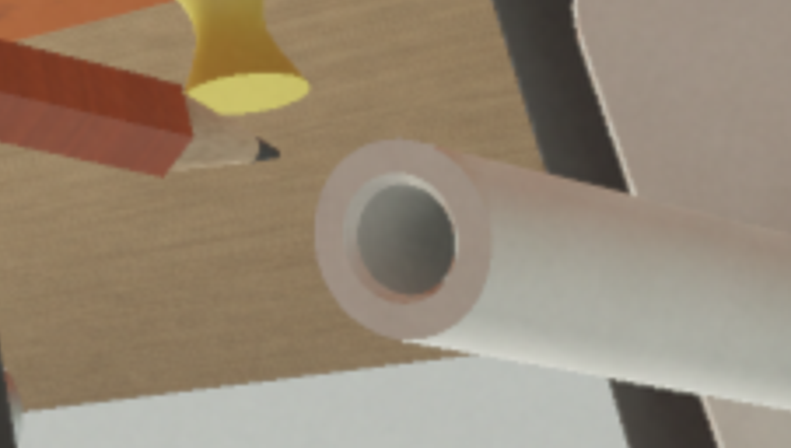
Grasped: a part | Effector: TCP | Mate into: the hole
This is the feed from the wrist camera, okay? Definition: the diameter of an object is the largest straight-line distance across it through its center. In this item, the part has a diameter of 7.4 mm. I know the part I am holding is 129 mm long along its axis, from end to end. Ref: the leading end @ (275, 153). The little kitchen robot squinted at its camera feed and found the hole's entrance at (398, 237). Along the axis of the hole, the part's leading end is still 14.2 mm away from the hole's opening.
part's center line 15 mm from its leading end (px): (124, 118)
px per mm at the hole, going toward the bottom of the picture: 13.7
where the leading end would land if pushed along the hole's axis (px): (406, 184)
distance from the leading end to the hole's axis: 4 mm
